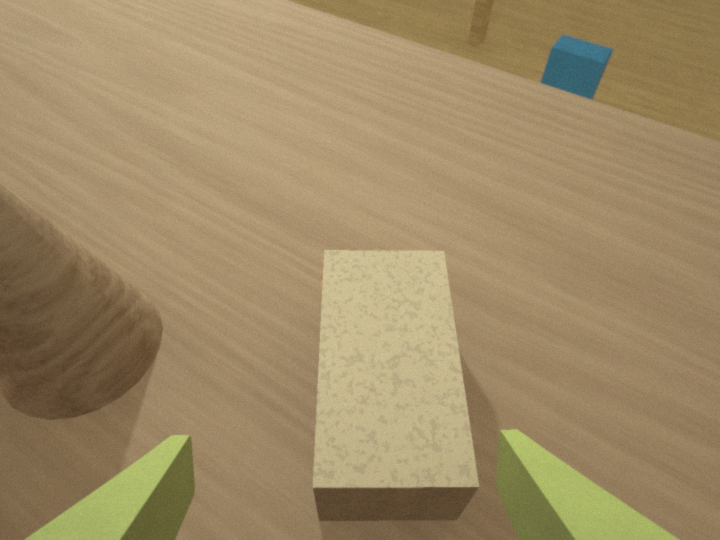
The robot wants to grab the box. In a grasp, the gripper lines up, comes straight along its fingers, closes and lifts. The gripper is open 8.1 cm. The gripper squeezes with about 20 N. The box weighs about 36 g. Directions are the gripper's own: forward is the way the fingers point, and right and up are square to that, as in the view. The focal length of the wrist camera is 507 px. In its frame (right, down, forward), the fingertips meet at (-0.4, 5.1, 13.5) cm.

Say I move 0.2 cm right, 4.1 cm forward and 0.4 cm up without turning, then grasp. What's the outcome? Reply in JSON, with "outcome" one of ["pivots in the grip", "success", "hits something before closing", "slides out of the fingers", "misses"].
{"outcome": "success"}
